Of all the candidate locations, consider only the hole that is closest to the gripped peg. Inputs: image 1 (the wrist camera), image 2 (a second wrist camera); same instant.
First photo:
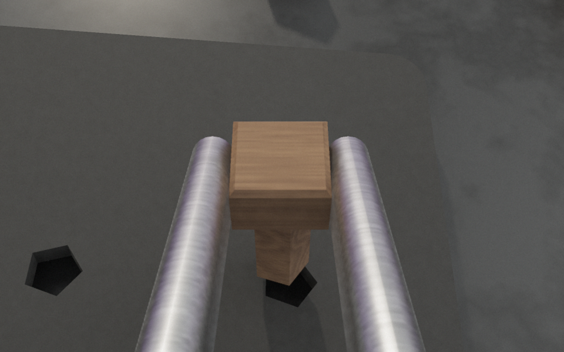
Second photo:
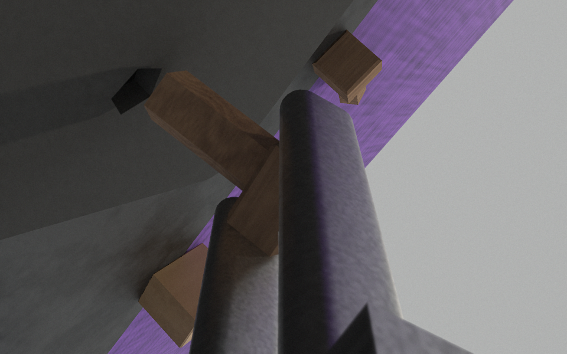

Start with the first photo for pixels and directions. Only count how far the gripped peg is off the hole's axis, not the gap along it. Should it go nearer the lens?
Yes

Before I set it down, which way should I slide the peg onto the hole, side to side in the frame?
Right

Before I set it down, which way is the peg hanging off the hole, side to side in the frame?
Left

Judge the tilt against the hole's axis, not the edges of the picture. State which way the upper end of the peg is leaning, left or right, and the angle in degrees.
Left, 6 degrees

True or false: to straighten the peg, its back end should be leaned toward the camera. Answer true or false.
true

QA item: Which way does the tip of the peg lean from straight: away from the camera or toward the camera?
The tip leans 4° toward the camera.

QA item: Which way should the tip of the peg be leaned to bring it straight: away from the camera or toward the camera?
The tip should be leaned 4° away from the camera.
